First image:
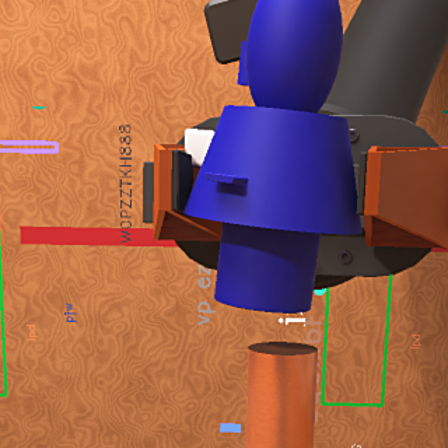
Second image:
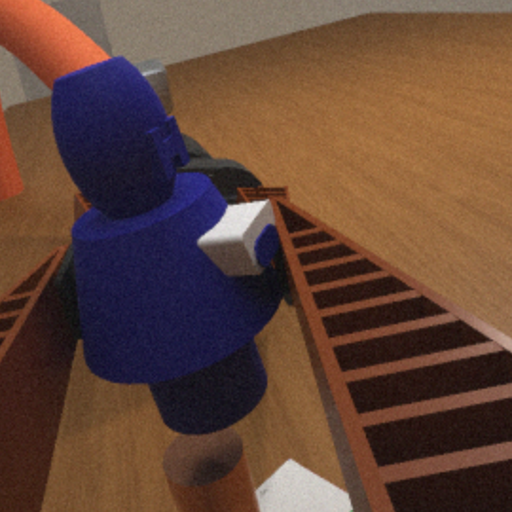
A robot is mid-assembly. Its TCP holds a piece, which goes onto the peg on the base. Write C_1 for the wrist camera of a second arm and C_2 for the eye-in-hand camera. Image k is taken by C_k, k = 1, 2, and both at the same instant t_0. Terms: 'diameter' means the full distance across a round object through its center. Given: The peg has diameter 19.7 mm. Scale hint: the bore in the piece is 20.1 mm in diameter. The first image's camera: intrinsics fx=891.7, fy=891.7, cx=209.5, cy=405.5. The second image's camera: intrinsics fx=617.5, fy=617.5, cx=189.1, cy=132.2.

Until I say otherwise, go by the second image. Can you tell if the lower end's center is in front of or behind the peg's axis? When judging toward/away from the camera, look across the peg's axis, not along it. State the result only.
behind
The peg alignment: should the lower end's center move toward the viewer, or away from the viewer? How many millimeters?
2.1 mm toward
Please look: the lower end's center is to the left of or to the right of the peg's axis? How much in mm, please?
6.3 mm right
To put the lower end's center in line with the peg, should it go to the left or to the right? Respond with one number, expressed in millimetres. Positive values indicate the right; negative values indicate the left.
-6.3
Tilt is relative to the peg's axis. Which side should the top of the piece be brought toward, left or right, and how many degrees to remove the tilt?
Right, 5°
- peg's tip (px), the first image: [282, 348]
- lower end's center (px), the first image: [262, 303]
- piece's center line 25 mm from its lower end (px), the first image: [273, 211]
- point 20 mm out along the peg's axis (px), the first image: [285, 277]
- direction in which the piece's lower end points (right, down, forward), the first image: [-0.11, 0.96, 0.27]
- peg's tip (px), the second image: [202, 453]
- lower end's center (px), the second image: [213, 393]
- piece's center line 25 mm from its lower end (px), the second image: [178, 302]
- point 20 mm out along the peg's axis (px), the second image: [182, 380]
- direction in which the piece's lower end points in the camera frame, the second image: [0.33, 0.92, 0.21]
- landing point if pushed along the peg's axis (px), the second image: [226, 439]
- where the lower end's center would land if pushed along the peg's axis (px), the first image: [260, 349]
